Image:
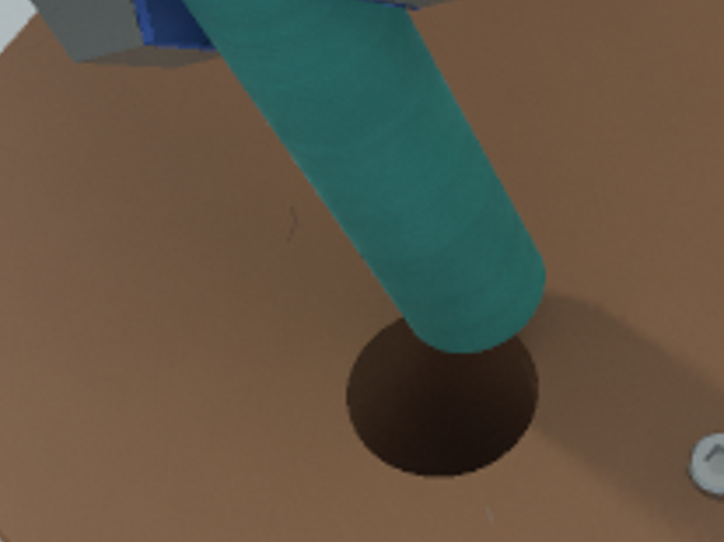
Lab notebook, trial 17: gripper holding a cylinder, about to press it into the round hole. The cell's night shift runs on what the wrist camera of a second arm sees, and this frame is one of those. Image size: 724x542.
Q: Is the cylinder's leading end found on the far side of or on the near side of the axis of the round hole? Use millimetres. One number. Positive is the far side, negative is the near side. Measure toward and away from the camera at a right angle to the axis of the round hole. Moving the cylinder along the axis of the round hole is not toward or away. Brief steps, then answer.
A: Tip at [480, 298], round hole at [442, 390]
Gap along the axis ≈ 2.5 mm
Pushed straight in, it lands at [482, 314]
Its miss has a component of 69.5 px to the far side
Scale that way ≈ 10.86 px/mm
Offset = 69.5 / 10.86 = 6.4 mm
=> +6.4

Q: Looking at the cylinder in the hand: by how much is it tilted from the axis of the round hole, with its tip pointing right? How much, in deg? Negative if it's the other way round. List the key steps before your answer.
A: Tip at [480, 298]
30 mm back along its center line: [341, 74]
If it were straight, that would be at [448, 64]
The difference has a component of 107.5 px left
At about 15.06 px/mm, that's 107.5 / 15.06 = 7.1 mm
Its top leans asin(7.1 / 30) = 14° that way, so its tip points right
=> +14

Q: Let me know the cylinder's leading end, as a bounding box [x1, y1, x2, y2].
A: [430, 252, 531, 344]

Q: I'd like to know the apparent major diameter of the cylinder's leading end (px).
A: 106

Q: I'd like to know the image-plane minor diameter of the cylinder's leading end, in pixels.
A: 86

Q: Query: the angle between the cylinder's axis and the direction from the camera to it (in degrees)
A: 36

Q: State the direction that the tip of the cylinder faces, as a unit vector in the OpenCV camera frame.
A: [0.27, 0.43, 0.86]
